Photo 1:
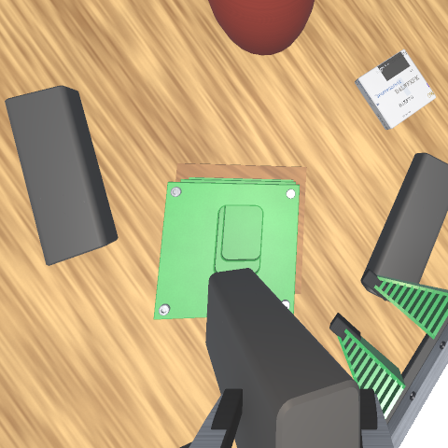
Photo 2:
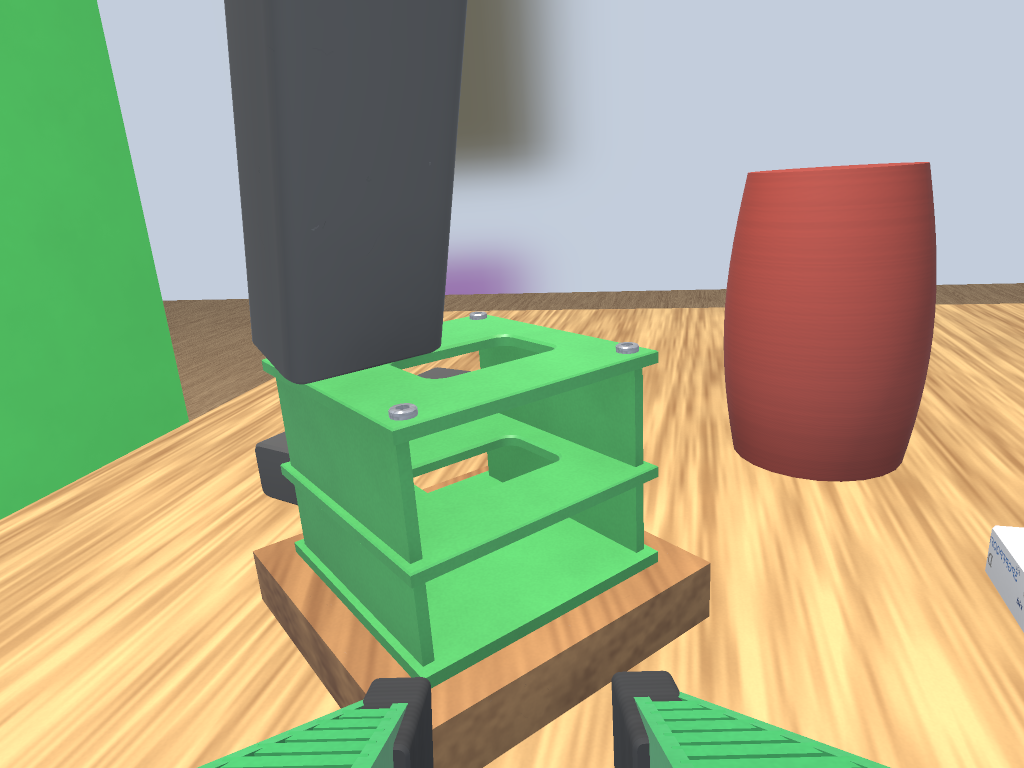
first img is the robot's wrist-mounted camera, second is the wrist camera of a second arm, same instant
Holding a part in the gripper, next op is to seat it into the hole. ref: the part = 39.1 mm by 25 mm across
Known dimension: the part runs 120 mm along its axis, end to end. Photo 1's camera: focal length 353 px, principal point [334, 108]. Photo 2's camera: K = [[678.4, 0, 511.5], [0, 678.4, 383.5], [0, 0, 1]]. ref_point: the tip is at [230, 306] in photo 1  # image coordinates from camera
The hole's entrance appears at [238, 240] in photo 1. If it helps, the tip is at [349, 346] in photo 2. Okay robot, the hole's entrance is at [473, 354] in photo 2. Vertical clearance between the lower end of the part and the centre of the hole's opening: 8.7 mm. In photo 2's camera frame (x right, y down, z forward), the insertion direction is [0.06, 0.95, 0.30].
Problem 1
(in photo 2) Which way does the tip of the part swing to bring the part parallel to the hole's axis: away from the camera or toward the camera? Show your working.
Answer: If it were straight, the part would be seen about 77° from end-on
It's seen about 62° from end-on
Its tail end leans 77 - 62 = 15° toward the camera, so its tip points away from the camera
So: Toward
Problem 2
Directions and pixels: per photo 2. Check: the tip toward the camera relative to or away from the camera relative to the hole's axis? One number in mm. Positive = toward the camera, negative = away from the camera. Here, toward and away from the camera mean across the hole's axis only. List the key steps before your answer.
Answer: Photo 2: tip at [349, 346], hole at [473, 354]
Photo 1: tip at [230, 306], hole at [238, 240]
Let g be the gap along the axis, d the offset away from photo 2's camera, and s the offset to the right in photo 2
s ≈ -30.4 mm
In photo 2 it looks 4.2 mm out along the axis: 0.97 g + 0.25 d + 0.02 s = 4.2
In photo 1 it looks 8.4 mm across the axis (right is positive): -0.98 d + 0.19 s = 8.4
Solving: g = 8.7 mm, d = -14.5 mm
So: 14.5
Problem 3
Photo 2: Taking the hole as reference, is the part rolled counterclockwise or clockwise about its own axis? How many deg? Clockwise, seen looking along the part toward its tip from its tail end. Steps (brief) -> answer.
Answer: Across its tip, its midline runs from [273, 363] to [415, 331]
Matched to the hole, that would run from [272, 361] to [417, 332]
So it's rolled about 2° counterclockwise
So: Counterclockwise, 2 degrees
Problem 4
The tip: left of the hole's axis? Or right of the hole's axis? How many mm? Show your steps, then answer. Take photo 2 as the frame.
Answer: Tip at [349, 346], hole at [473, 354]
Gap along the axis ≈ 8.7 mm
Pushed straight in, it lands at [354, 381]
Its miss has a component of 120.9 px left
Scale that way ≈ 3.98 px/mm
Offset = 120.9 / 3.98 = 30.4 mm
So: Left, 30.4 mm
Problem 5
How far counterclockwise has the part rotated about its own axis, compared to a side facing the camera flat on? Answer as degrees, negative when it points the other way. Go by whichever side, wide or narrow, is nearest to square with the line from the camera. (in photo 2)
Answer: 27
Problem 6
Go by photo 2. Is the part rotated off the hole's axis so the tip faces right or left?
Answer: Left
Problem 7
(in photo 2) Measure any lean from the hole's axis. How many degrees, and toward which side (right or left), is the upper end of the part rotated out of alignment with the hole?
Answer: 8° to the right
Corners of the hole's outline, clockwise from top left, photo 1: [219, 205], [262, 206], [258, 274], [213, 275]
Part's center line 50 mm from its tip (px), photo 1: [253, 348]
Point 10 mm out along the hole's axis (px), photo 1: [237, 244]
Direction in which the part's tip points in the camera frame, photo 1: [-0.46, 0.13, 0.88]
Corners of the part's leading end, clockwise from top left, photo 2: [254, 341], [393, 313], [440, 350], [295, 387]
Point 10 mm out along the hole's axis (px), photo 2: [470, 317]
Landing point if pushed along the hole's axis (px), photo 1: [231, 300]
